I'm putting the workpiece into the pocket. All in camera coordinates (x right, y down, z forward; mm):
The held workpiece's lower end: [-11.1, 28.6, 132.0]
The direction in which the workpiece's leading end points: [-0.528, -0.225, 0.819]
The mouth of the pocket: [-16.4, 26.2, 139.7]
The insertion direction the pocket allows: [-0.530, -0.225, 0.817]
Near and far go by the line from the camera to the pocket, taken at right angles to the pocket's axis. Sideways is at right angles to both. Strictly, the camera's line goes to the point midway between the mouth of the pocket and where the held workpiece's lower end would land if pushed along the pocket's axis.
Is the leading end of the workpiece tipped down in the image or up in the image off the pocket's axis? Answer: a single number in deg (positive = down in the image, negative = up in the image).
-0.1

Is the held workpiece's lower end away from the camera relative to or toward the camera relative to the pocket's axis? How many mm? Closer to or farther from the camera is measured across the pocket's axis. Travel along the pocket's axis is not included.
0.4 mm away

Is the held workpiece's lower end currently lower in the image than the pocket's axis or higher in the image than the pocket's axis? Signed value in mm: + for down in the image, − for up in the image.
0.0
